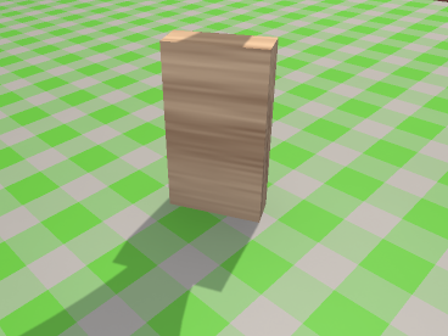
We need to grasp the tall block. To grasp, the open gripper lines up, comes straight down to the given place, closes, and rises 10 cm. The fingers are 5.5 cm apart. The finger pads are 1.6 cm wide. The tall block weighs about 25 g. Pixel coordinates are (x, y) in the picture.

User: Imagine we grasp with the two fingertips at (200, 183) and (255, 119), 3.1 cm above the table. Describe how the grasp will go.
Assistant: It's held firmly, and lifts cleanly.
